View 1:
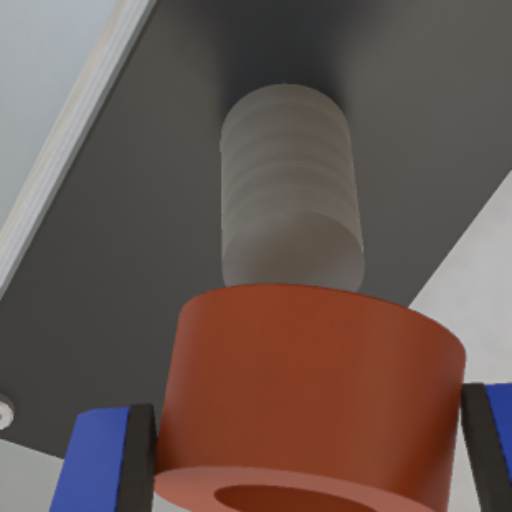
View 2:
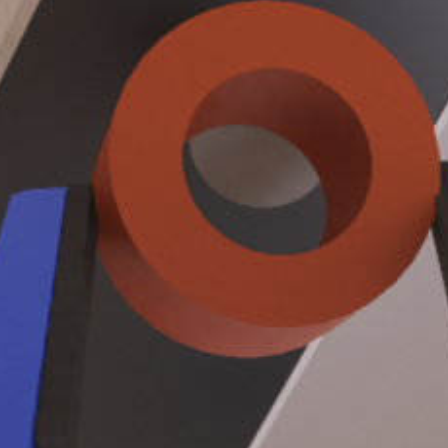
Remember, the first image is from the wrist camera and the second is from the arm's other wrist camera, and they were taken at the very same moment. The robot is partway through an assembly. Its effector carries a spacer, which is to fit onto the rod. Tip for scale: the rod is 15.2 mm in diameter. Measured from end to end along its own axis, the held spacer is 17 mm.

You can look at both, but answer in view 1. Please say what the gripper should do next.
Swing the spacer's back end 12 degrees right and 30 degrees toward the camera, pivoting on its leading end. Shift the spacer 2.5 mm left and 2.9 mm away from the camera. Then push it straight on.
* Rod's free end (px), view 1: x=293, y=268
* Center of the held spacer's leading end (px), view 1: x=323, y=337
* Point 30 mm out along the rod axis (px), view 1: x=306, y=470
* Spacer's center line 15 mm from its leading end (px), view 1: x=301, y=484
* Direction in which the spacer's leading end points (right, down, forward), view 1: [0.13, -0.96, 0.25]
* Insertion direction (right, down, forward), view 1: [-0.07, -0.71, 0.70]
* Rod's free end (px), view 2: x=263, y=136
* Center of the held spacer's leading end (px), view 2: x=241, y=208
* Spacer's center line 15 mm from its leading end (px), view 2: x=273, y=167
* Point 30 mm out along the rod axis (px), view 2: x=269, y=227
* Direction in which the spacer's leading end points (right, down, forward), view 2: [-0.22, 0.22, 0.95]
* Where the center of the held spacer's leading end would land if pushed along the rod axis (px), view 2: x=241, y=165
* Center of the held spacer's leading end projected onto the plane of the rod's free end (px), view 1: x=315, y=245
